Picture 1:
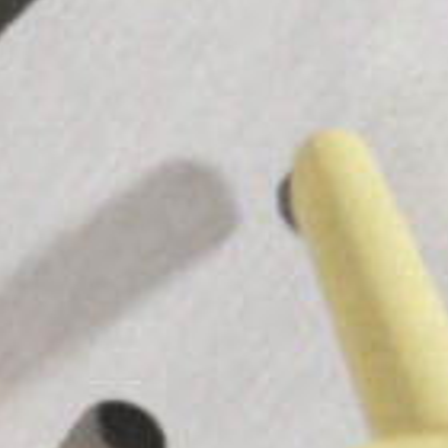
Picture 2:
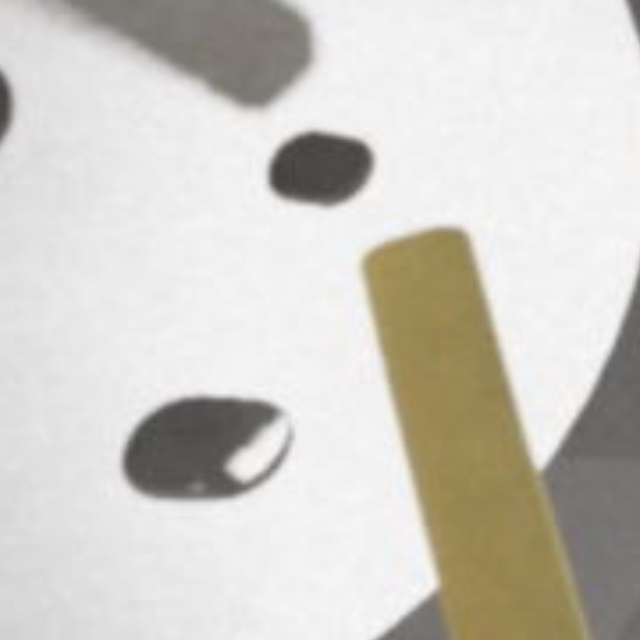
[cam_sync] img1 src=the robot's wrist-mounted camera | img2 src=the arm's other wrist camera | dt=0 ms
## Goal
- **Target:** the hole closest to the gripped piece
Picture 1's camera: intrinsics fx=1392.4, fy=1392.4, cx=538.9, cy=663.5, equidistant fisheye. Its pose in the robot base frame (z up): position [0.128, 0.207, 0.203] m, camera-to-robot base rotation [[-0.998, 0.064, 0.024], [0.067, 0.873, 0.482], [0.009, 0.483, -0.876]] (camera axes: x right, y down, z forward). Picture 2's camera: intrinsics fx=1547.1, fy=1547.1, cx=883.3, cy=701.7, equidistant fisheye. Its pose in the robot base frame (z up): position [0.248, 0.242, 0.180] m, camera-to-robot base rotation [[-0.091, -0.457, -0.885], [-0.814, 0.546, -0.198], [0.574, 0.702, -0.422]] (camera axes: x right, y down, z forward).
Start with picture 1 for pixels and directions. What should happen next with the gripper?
Swing the gripped piece's tail end 16° left and 15° up in the image, pivoting on its tip. Twist it 41° clockwise, as seen from its tail end. Move the gripped piece 3.1 mm left and 3.4 mm down in the image. Then guide it straight in.
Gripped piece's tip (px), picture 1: x=330, y=181
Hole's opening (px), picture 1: x=322, y=191
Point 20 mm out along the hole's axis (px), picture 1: x=293, y=225
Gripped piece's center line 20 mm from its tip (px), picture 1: x=366, y=271
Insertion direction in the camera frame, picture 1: [-0.01, -0.48, 0.88]
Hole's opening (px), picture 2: x=321, y=169
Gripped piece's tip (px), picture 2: x=415, y=253
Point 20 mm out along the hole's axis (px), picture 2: x=394, y=273
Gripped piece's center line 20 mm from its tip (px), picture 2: x=461, y=429
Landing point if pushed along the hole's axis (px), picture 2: x=359, y=176
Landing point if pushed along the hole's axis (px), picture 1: x=349, y=159
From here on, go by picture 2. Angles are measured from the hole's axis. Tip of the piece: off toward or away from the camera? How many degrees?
Toward, 13°
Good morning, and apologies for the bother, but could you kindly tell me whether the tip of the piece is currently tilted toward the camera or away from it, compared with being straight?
Toward
